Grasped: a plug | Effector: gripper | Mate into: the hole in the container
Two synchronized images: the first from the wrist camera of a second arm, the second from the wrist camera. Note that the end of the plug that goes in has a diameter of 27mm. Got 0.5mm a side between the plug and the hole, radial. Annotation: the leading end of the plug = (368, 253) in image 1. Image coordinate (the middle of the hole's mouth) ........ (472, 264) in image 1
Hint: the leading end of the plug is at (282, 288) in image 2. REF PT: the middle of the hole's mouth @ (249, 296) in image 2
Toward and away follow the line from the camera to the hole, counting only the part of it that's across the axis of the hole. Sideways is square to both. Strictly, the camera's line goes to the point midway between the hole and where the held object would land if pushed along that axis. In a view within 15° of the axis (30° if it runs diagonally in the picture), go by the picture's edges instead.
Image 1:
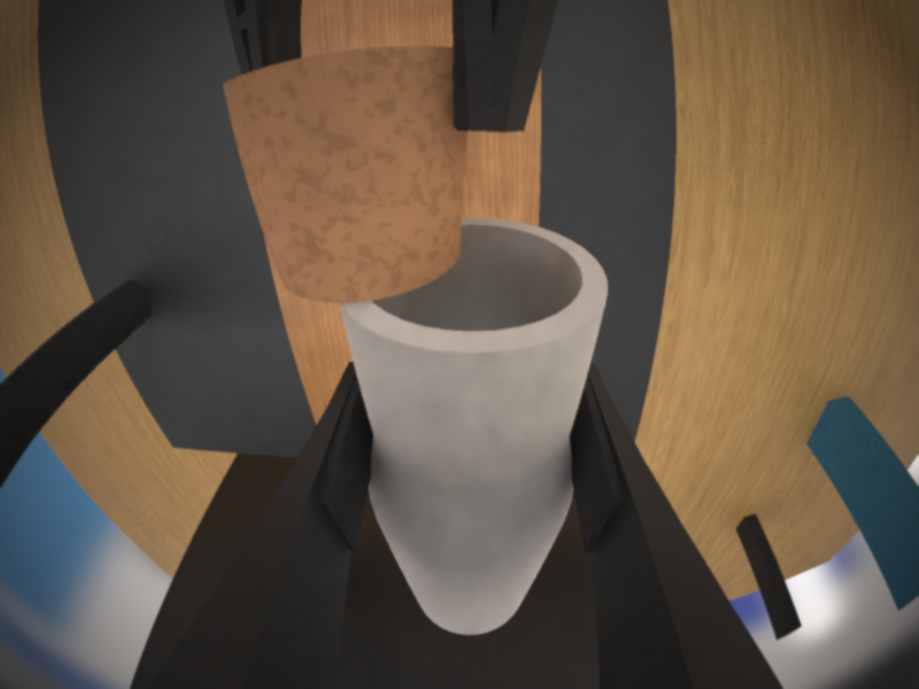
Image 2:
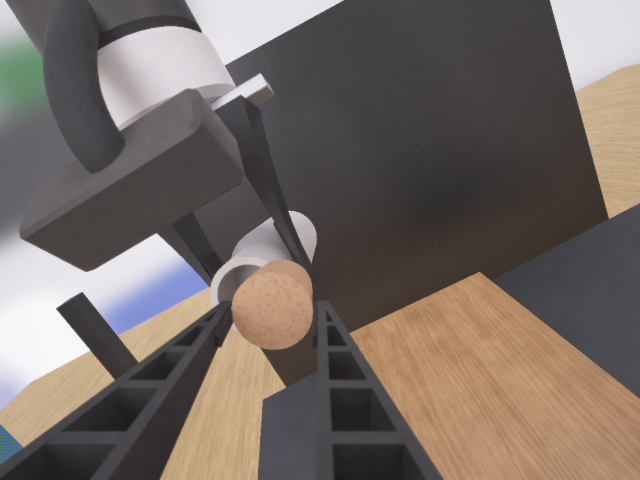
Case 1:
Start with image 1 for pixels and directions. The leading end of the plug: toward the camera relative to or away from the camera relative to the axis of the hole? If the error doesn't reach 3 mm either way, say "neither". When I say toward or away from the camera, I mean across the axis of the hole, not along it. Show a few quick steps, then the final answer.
Image 1: leading end at (368, 253), hole at (472, 264)
Image 2: leading end at (282, 288), hole at (249, 296)
Let g be the gap along the axis, d the offset away from image 1's camera, and s the offset to the right in image 1
s ≈ -13.5 mm
In image 1 it looks 1.8 mm out along the axis: 0.89 g + 0.46 d + 0.07 s = 1.8
In image 2 it looks 9.4 mm across the axis (right is positive): 0.95 d - 0.32 s = 9.4
Solving: g = 0.3 mm, d = 5.3 mm
Answer: away
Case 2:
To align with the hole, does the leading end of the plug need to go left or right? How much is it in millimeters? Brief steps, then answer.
Leading end at (368, 253), hole at (472, 264)
Gap along the axis ≈ 0.3 mm
Pushed straight in, it lands at (368, 255)
Its miss has a component of 102.7 px left
Scale that way ≈ 7.63 px/mm
Offset = 102.7 / 7.63 = 13.5 mm
Answer: right, 13.5 mm
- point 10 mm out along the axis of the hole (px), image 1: (472, 188)
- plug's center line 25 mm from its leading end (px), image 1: (347, 67)
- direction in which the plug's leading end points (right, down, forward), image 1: [0.01, 0.76, 0.65]
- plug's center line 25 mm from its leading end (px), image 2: (272, 311)
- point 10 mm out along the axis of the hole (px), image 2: (244, 304)
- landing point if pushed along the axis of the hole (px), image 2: (282, 288)
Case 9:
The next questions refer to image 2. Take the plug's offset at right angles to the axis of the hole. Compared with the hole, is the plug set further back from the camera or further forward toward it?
Further forward
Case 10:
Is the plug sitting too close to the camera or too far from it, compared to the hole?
Too close
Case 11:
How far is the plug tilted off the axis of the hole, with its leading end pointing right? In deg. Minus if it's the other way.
0
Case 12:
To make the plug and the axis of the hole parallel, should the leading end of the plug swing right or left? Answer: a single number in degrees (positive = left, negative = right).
0
